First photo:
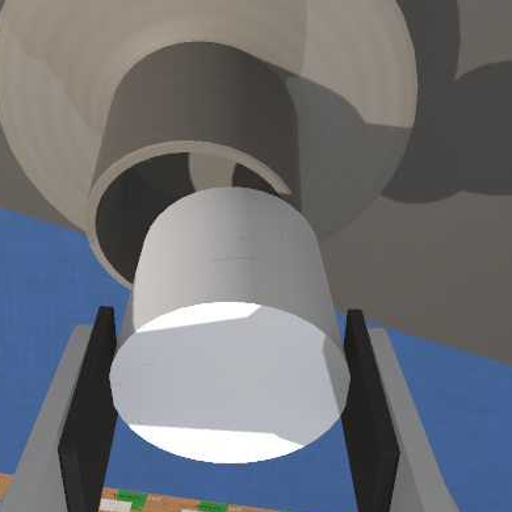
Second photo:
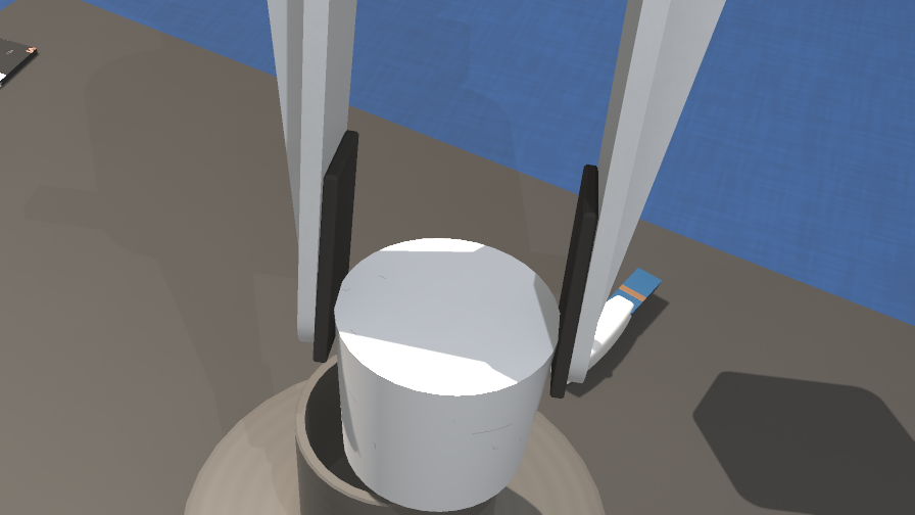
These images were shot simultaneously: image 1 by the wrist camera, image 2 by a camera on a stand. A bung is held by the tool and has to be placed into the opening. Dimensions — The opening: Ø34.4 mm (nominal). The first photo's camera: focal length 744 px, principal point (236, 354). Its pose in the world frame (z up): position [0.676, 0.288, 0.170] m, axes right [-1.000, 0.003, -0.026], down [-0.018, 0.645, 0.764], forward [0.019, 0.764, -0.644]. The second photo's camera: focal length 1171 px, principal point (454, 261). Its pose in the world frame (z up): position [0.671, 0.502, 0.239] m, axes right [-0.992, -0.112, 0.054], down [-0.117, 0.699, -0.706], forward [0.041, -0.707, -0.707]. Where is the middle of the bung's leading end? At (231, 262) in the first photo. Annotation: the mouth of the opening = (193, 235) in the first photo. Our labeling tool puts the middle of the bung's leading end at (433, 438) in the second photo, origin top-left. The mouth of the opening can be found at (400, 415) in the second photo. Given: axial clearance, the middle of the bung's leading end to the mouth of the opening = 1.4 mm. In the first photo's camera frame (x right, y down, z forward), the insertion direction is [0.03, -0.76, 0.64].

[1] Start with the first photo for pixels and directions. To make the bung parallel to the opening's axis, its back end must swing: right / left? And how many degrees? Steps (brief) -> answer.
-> Leading end at (231, 262)
30 mm back along its center line: (229, 388)
If it were straight, that would be at (225, 397)
The difference has a component of 3.7 px right
At about 6.59 px/mm, that's 3.7 / 6.59 = 0.6 mm
Its back end leans asin(0.6 / 30) = 1° that way, so its leading end points left
Answer: Left, 1°
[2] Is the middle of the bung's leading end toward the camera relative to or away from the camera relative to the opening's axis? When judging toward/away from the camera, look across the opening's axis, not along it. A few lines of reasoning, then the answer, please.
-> The first photo: leading end at (231, 262), opening at (193, 235)
The second photo: leading end at (433, 438), opening at (400, 415)
Let g be the gap along the axis, d the offset away from the first photo's camera, and s the offset to the right in the first photo
s ≈ 6.9 mm
In the first photo it looks 4.1 mm out along the axis: 0.66 g + 0.75 d - 0.03 s = 4.1
In the second photo it looks -3.7 mm out along the axis: 0.61 g - 0.78 d - 0.15 s = -3.7
Solving: g = 1.4 mm, d = 4.5 mm
Answer: Away
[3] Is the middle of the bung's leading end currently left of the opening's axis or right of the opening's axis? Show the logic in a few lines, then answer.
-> Leading end at (231, 262), opening at (193, 235)
Gap along the axis ≈ 1.4 mm
Pushed straight in, it lands at (231, 257)
Its miss has a component of 38.9 px right
Scale that way ≈ 5.64 px/mm
Offset = 38.9 / 5.64 = 6.9 mm
Answer: Right
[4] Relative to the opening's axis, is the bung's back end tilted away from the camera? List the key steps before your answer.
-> Leading end at (231, 262)
30 mm back along its center line: (229, 388)
If it were straight, that would be at (225, 397)
The difference has a component of 9.0 px toward the camera
At about 4.0 px/mm, that's 9.0 / 4.0 = 2.2 mm
Its back end leans asin(2.2 / 30) = 4° that way, so its leading end points away from the camera
Answer: No
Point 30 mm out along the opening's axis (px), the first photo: (181, 369)
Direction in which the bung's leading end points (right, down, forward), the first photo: [0.00, -0.72, 0.70]
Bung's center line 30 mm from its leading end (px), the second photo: (447, 314)
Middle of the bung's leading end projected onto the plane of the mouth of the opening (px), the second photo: (433, 442)
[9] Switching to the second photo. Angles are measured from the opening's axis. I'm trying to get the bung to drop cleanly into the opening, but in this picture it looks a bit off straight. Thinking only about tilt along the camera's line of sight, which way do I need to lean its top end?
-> Toward the camera
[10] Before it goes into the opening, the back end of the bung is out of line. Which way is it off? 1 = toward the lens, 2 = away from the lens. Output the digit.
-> 2
